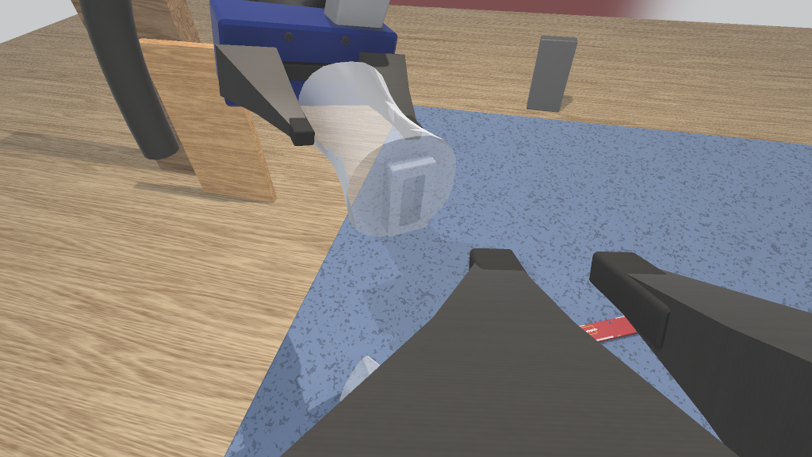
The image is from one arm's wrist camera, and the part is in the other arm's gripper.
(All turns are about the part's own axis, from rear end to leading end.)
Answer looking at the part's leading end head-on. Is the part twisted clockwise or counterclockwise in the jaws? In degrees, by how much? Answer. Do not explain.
counterclockwise, 7 degrees
